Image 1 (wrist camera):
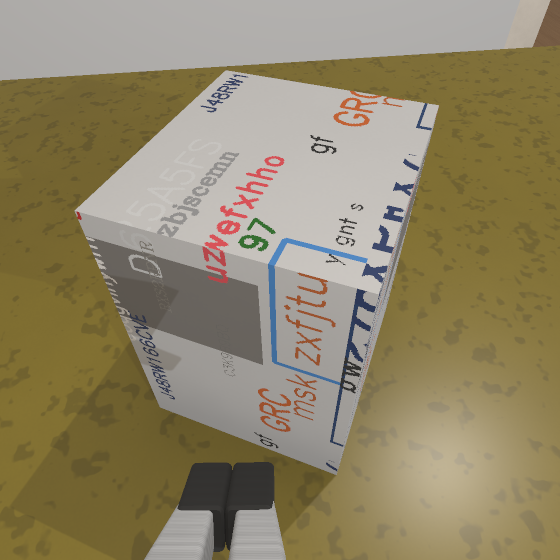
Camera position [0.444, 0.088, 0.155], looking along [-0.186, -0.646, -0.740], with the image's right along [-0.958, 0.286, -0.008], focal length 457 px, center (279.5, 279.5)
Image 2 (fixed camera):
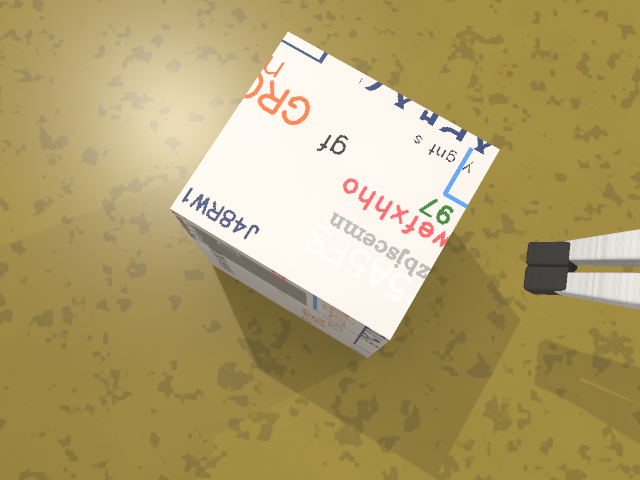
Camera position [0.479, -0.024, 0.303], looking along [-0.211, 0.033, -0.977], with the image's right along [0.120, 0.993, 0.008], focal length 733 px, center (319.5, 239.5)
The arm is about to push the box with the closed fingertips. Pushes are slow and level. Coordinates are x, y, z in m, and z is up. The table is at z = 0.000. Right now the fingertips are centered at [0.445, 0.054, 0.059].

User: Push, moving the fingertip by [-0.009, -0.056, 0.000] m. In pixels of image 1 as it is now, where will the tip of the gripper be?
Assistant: [220, 275]

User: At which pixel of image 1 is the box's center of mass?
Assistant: [281, 275]

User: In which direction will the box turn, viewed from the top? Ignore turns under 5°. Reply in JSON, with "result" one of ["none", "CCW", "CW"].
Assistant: {"result": "CW"}
